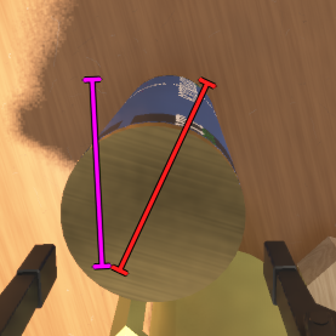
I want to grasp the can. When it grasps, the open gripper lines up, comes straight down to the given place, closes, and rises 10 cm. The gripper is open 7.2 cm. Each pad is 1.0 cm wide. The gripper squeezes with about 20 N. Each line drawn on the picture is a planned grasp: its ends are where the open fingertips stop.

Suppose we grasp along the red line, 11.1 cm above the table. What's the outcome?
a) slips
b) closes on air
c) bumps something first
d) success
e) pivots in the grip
d
